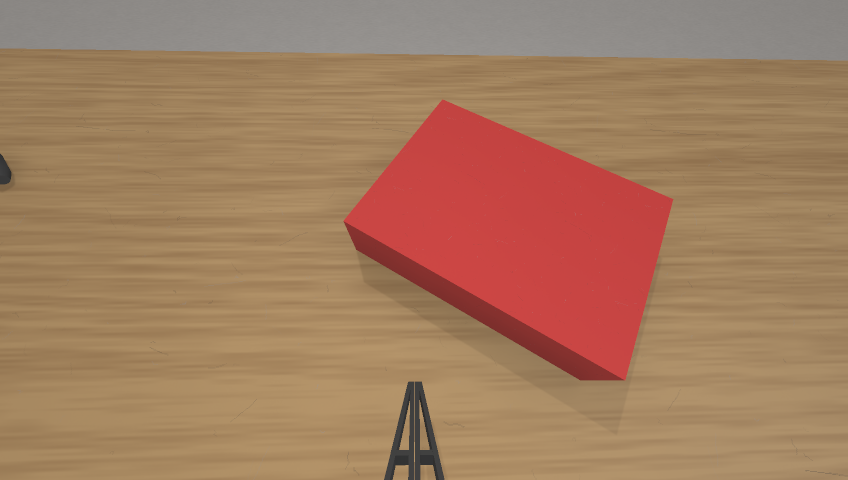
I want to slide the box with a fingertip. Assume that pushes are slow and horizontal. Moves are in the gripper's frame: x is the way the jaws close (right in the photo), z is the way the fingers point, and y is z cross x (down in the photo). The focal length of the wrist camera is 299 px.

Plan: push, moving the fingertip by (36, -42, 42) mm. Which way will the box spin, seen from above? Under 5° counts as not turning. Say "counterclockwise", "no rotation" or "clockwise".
no rotation
